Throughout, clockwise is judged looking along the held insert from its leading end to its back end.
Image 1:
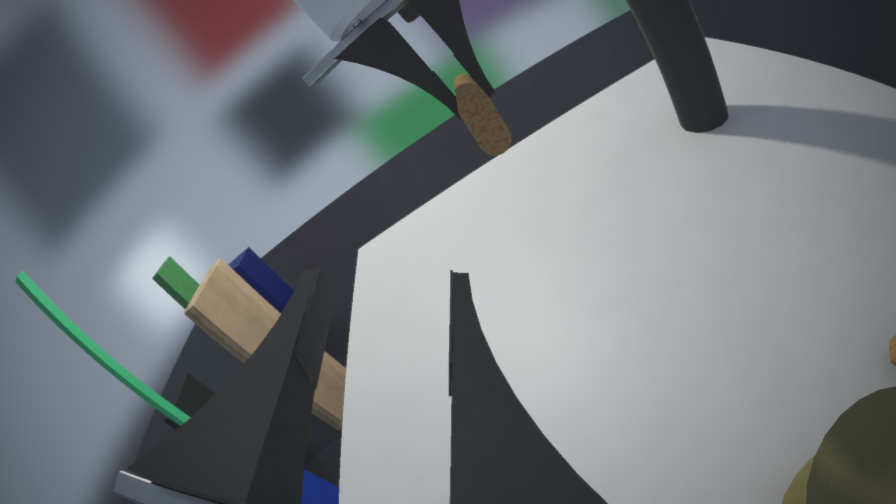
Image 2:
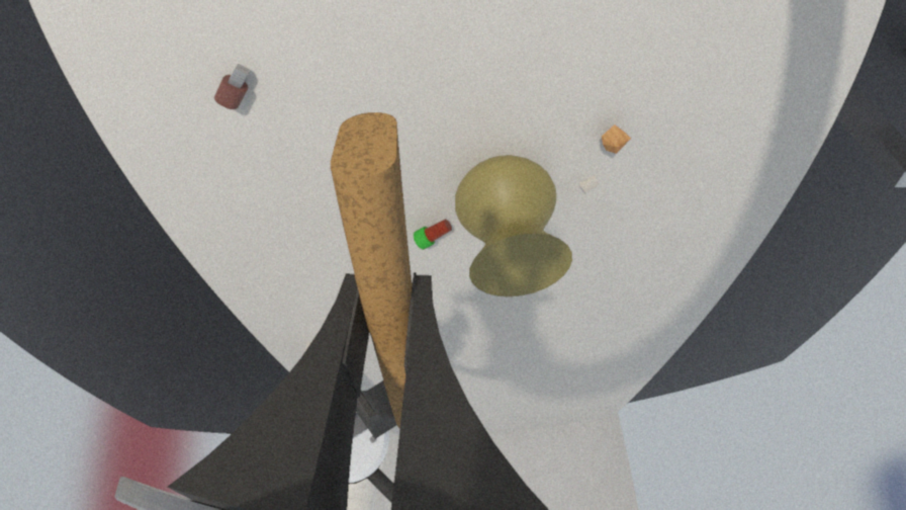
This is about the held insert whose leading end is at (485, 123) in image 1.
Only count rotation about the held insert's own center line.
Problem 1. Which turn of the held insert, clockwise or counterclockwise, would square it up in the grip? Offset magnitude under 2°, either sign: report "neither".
Counterclockwise

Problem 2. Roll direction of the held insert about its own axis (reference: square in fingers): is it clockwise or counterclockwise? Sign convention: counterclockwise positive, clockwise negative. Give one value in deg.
-6
